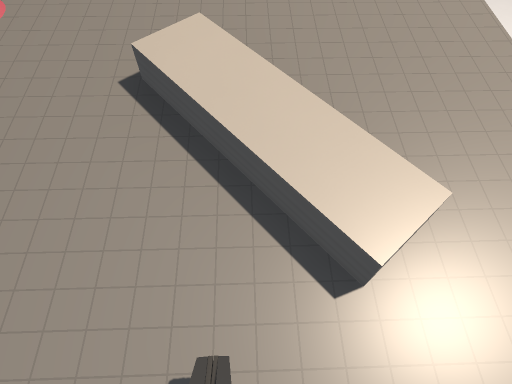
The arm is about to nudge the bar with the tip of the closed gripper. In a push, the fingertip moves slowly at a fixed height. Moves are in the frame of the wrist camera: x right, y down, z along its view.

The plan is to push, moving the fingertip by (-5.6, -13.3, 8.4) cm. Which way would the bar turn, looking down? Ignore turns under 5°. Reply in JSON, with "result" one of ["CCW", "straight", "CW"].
{"result": "straight"}
